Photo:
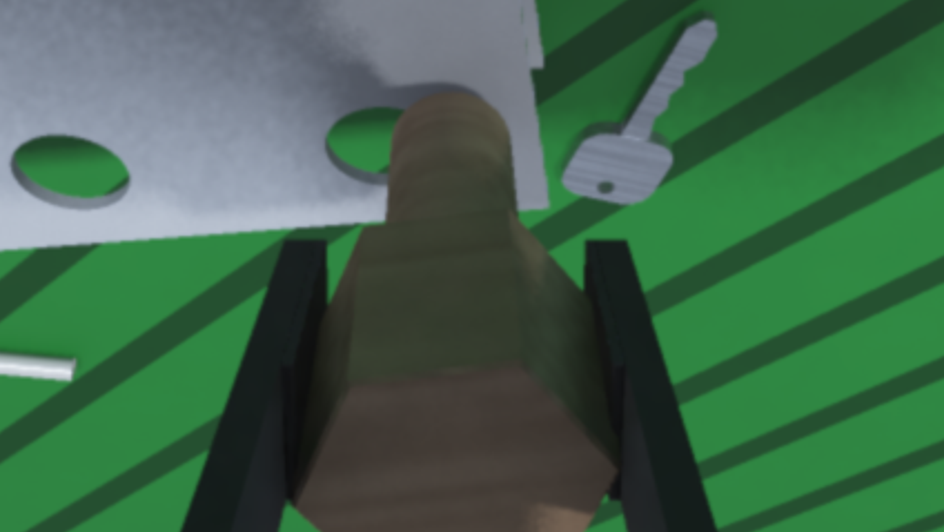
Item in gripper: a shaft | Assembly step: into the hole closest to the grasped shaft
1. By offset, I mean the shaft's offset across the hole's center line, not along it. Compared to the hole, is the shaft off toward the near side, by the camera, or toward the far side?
Toward the near side, 8.3 mm.
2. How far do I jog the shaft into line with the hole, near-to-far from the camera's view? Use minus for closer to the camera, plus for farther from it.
+8.3 mm
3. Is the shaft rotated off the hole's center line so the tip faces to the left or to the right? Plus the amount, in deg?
0°
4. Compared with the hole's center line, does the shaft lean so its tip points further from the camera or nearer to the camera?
Further
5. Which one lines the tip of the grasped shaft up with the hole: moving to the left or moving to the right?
Left
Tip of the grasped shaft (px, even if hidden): (450, 139)
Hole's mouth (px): (385, 147)
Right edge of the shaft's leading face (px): (497, 141)
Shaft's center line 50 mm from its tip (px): (453, 334)
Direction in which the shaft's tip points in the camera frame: [-0.02, -0.43, 0.90]
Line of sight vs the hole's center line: 49°
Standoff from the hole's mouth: 4.9 mm
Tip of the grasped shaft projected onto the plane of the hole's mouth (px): (451, 116)
